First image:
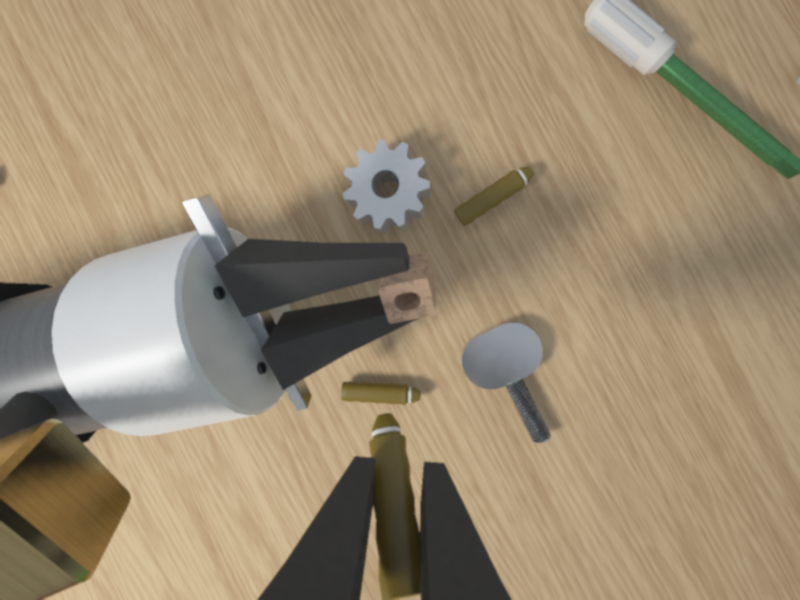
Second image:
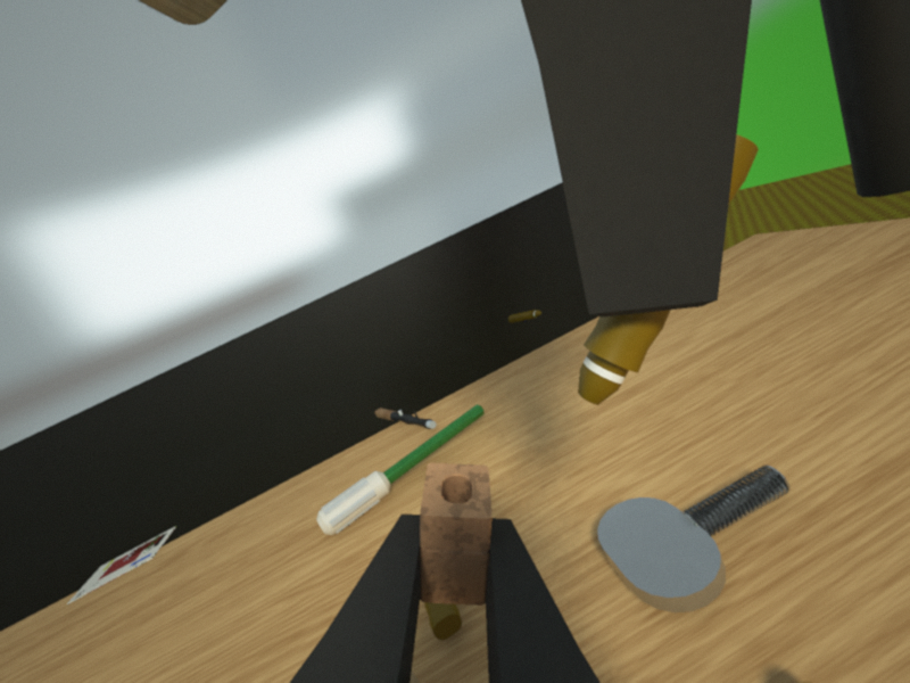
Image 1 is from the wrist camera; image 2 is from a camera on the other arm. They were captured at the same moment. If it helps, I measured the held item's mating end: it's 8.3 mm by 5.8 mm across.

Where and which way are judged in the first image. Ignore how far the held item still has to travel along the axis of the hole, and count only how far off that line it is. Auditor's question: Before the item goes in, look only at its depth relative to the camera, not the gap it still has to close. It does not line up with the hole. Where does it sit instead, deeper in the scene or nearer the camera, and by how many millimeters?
Deeper in the scene, 23 mm

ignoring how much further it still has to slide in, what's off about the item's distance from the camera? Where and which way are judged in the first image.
it's too far

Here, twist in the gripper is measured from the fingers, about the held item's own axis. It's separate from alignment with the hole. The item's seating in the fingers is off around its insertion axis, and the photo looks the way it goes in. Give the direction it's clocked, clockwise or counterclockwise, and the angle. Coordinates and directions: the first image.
counterclockwise, 11°

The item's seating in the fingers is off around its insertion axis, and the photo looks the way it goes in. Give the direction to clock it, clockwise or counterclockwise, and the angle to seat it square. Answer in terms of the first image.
clockwise, 11°

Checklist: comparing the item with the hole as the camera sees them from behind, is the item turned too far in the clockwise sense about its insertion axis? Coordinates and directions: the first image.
Yes

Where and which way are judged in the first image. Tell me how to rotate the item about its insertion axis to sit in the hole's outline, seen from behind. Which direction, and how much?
Counterclockwise, 5 degrees

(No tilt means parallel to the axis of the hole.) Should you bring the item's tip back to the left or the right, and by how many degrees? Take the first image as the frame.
The right, 13°

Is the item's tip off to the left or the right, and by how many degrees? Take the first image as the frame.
The left, 13°

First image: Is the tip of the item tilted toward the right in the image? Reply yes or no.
no

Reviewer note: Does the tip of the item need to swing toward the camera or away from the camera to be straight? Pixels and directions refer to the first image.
The tip needs to swing 18° away from the camera.

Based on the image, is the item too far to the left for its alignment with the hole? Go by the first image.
Yes

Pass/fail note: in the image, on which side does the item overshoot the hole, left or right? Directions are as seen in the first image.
Left

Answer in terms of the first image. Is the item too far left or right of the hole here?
left
